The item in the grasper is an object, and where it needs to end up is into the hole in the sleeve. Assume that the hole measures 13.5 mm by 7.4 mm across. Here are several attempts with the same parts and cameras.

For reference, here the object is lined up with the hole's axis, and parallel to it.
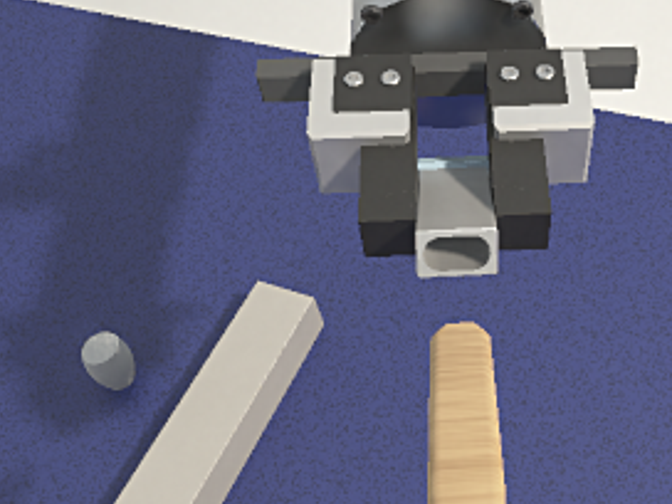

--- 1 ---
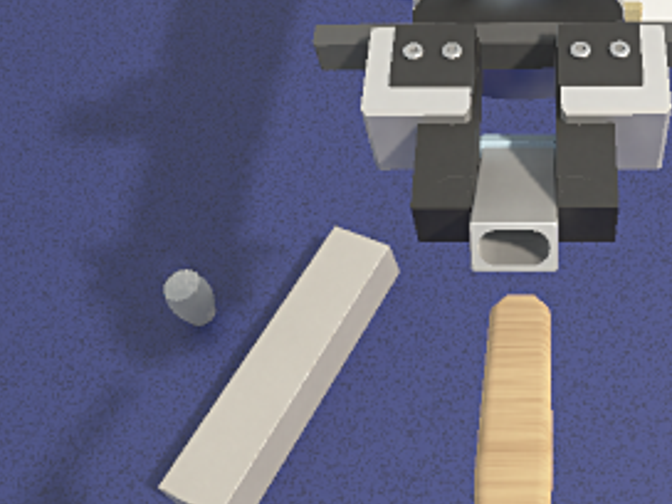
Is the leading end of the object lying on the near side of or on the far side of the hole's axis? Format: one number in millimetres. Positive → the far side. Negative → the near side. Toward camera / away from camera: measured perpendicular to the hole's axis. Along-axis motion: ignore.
0.4
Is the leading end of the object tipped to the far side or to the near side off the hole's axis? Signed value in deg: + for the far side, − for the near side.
0
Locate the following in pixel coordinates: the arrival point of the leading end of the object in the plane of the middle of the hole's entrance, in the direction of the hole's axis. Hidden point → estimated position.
[522, 250]

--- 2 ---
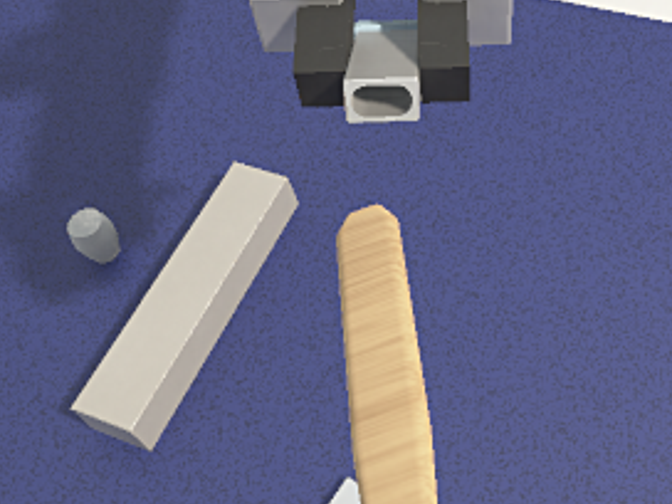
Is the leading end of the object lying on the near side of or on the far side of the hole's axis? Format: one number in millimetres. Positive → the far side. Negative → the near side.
-5.6
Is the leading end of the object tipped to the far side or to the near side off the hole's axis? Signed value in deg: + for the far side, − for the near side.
-12
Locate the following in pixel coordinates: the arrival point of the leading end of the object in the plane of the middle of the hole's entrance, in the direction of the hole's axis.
[385, 77]
